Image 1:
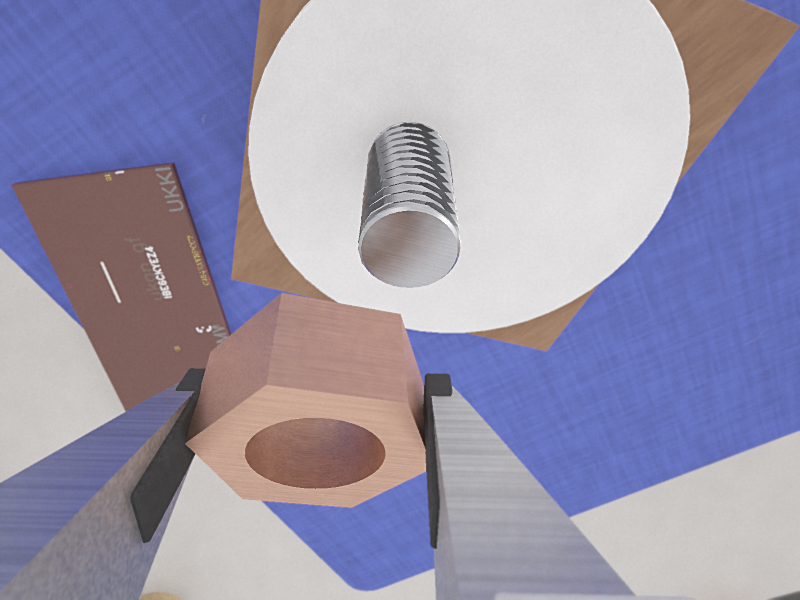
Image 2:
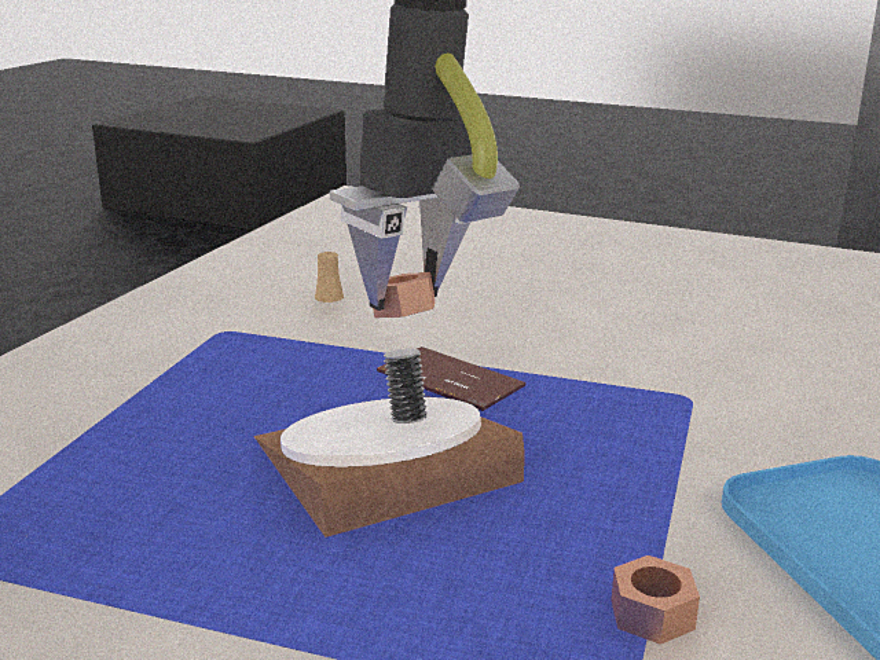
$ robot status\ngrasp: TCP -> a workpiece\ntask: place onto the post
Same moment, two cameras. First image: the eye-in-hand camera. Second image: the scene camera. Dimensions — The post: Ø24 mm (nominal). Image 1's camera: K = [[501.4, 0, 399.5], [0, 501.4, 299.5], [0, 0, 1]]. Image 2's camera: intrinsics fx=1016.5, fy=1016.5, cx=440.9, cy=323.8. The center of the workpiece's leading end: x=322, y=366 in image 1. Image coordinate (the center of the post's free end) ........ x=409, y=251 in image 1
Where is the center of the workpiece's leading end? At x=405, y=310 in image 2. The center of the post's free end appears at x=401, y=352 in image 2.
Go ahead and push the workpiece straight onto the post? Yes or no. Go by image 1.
No. Tilt the workpiece's back end 4° to the left, pivoting on its leading end. Move the workpiece 16.6 mm to the right and 14.0 mm nearer to the camera. Then guide it straight on.
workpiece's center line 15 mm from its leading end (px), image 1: x=318, y=430
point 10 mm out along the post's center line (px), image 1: x=409, y=280
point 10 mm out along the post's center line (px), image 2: x=399, y=337
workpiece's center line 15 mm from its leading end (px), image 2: x=401, y=287
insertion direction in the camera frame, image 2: [0.11, 0.98, 0.17]
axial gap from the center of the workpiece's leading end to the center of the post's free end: 23.5 mm
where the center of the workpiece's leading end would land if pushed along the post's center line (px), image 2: x=409, y=345
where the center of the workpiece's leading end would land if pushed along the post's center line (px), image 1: x=334, y=291
